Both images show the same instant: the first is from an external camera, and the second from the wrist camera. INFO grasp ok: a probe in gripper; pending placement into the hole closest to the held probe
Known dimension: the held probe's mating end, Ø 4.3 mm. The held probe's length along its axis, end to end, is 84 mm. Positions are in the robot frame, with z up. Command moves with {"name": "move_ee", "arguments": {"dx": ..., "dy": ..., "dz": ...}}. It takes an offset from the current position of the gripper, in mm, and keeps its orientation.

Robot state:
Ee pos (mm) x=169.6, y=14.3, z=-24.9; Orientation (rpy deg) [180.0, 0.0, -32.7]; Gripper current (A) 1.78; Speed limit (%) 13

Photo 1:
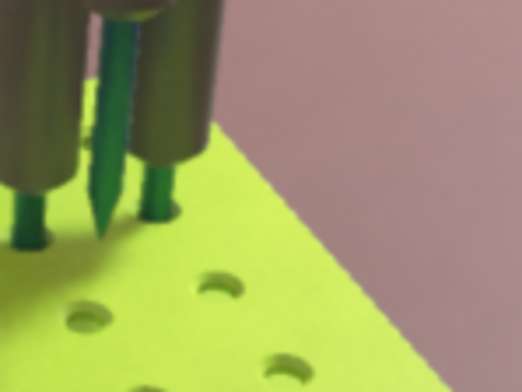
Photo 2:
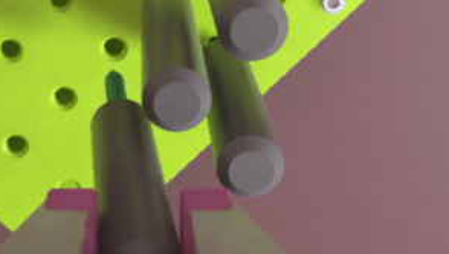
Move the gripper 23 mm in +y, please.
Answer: {"name": "move_ee", "arguments": {"dx": 0.0, "dy": 23.0, "dz": 0.0}}
